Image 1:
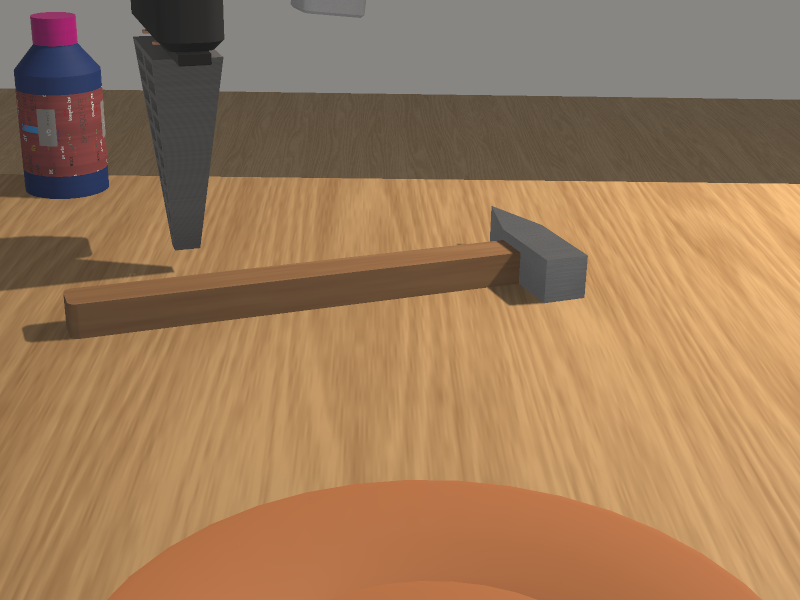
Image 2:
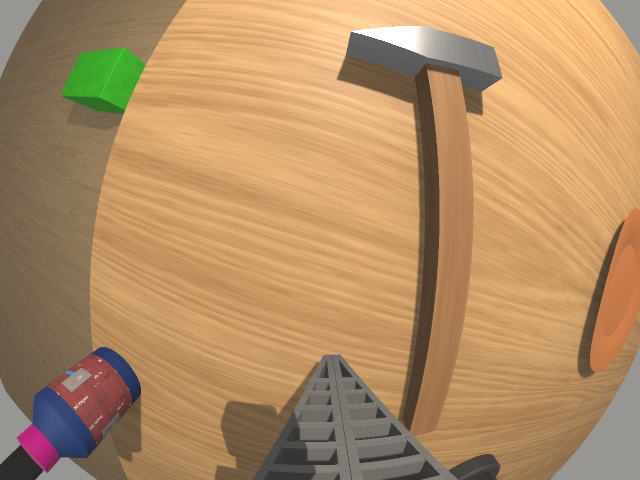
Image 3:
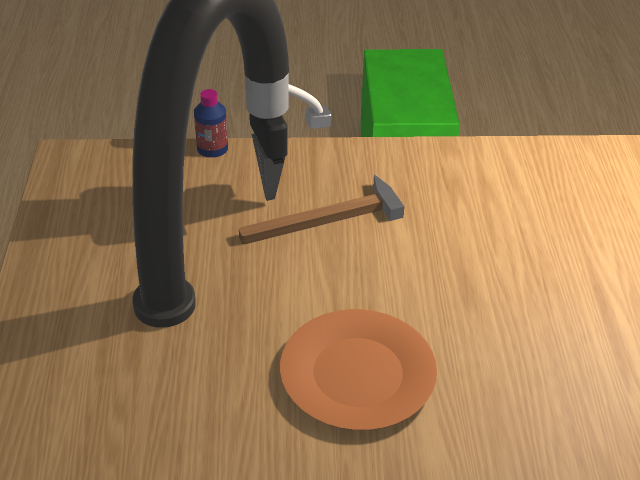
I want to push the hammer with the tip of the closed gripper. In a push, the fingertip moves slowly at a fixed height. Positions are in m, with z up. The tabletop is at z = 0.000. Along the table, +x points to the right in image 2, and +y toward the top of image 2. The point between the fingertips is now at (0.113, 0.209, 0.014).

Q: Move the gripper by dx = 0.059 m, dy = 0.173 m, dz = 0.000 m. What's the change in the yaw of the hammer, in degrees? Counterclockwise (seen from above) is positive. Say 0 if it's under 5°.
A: 0

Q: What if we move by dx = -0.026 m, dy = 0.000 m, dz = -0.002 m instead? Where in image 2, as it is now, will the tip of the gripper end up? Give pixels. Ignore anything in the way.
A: (285, 363)

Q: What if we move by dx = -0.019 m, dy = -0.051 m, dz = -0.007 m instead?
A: (300, 417)

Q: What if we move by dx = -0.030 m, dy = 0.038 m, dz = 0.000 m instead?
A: (272, 301)

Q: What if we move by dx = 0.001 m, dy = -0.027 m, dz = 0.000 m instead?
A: (332, 398)

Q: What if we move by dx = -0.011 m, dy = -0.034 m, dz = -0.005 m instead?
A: (311, 401)

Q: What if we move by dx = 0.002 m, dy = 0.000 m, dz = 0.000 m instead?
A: (334, 364)

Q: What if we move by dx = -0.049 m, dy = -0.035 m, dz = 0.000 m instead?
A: (251, 405)
